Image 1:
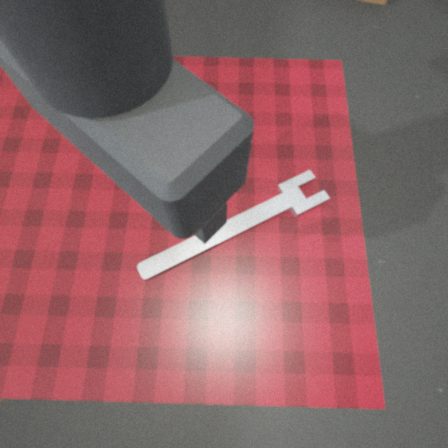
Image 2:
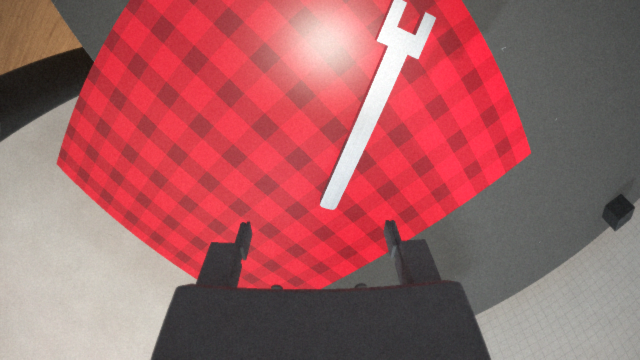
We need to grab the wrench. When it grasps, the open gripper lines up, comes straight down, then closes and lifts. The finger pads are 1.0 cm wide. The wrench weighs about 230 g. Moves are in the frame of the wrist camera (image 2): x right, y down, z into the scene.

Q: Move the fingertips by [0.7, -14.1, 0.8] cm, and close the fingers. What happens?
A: A finger hits the wrench on the way in.
